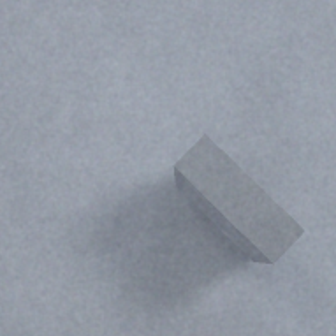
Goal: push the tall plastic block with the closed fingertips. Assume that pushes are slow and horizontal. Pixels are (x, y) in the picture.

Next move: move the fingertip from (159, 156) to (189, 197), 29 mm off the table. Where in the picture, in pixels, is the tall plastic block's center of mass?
(231, 204)

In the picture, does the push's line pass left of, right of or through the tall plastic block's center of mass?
Left of it

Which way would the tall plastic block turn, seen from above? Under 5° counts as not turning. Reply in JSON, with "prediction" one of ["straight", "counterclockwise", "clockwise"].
{"prediction": "counterclockwise"}
